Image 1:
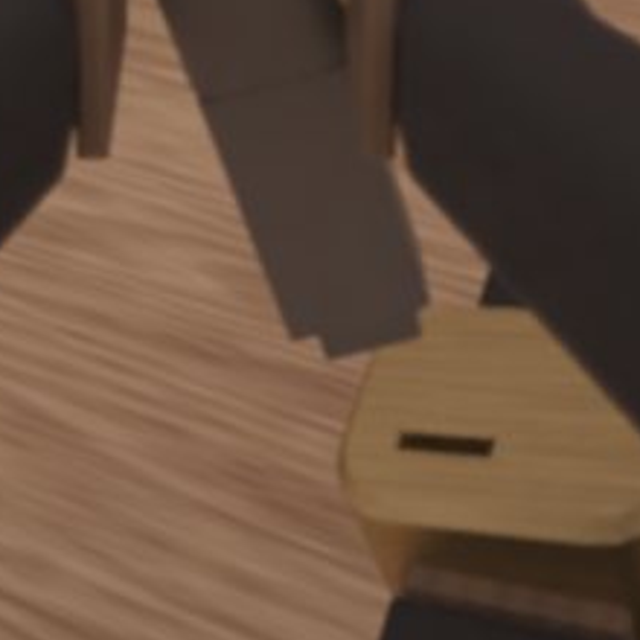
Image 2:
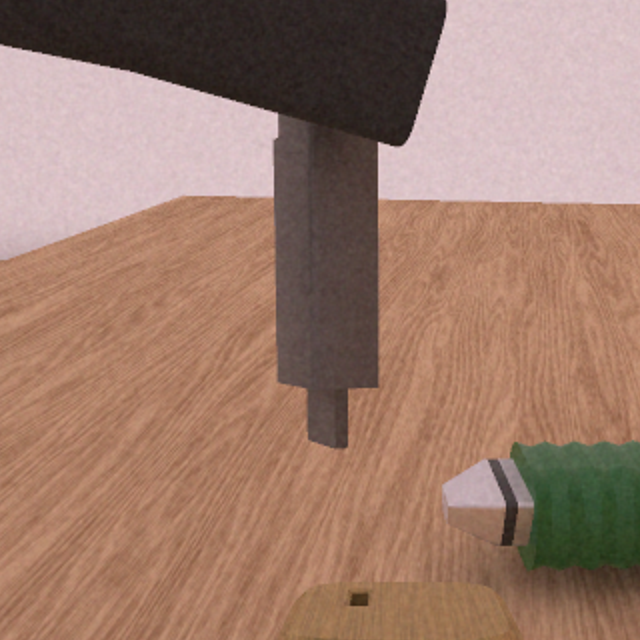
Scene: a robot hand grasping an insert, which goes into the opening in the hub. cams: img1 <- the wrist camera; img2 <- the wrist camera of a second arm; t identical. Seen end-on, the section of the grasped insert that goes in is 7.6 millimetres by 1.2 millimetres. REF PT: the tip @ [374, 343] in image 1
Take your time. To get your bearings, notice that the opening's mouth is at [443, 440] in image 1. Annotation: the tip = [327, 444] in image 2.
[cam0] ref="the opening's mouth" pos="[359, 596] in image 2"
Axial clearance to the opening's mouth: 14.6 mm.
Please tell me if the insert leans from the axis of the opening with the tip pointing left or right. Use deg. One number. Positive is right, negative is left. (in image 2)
0
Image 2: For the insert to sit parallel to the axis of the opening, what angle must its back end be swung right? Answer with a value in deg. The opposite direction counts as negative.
0
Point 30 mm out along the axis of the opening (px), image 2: [358, 281]
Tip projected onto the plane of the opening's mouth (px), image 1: [433, 473]
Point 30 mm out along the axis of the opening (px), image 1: [320, 163]
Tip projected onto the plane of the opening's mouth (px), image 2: [327, 596]
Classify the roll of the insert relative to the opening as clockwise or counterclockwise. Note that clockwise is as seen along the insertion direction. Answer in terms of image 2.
Counterclockwise
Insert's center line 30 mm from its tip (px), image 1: [264, 38]
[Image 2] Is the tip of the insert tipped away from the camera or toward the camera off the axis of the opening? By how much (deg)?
Away, 4 deg
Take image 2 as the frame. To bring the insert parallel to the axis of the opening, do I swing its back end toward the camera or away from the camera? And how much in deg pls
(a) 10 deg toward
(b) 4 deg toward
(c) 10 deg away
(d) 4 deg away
d
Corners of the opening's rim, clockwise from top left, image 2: [352, 589], [369, 589], [367, 605], [348, 605]
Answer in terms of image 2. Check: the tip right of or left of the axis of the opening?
Left
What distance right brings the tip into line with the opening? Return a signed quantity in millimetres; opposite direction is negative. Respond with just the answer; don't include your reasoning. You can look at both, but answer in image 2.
3.0
